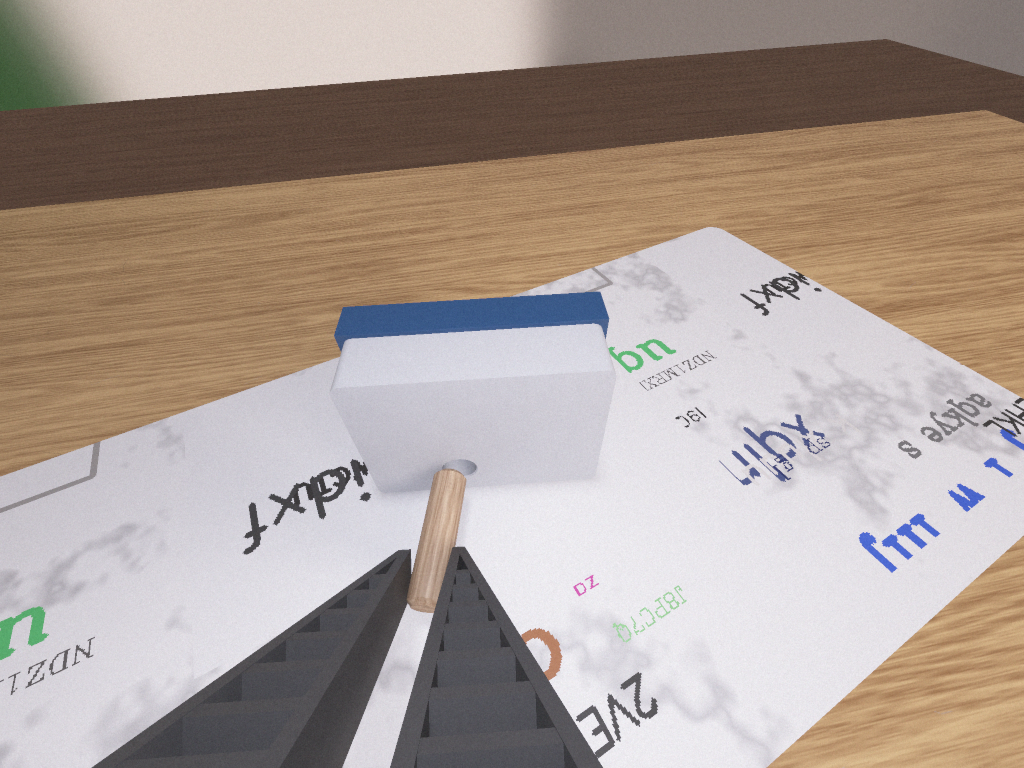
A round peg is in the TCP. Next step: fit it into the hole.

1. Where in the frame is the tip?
[450, 474]
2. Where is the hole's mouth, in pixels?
[459, 468]
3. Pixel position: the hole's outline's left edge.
[443, 468]
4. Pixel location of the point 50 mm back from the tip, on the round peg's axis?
[425, 601]
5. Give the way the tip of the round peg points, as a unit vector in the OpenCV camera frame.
[0.08, -0.75, 0.65]
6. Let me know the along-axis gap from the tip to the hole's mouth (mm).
2.4 mm
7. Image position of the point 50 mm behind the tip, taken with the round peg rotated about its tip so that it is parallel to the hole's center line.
[446, 601]
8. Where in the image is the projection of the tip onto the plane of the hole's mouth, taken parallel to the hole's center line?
[451, 469]
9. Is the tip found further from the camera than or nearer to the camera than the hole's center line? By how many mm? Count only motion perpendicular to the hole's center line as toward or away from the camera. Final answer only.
further, 0.6 mm
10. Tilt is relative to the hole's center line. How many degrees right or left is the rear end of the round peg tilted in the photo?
8° left.
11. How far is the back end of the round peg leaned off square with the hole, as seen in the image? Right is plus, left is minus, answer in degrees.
-8°
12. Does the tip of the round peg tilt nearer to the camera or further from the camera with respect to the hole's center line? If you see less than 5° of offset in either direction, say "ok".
ok
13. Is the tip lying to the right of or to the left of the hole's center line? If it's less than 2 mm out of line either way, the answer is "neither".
left
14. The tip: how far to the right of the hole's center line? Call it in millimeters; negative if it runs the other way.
-3.7
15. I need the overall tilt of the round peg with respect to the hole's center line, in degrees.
8°
